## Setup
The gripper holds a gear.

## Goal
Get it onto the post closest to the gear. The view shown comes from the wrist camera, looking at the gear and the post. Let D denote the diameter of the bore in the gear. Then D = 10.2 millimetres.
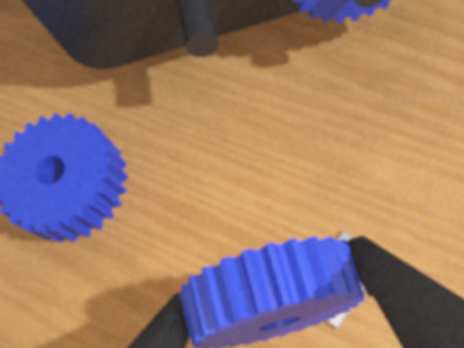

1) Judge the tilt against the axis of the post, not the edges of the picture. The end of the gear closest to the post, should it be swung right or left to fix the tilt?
It should be swung right.
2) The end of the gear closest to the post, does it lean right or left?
It leans left.
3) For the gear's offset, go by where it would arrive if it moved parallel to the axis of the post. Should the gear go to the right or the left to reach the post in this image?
The left
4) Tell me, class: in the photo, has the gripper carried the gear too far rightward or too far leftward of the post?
It has carried it too far rightward.
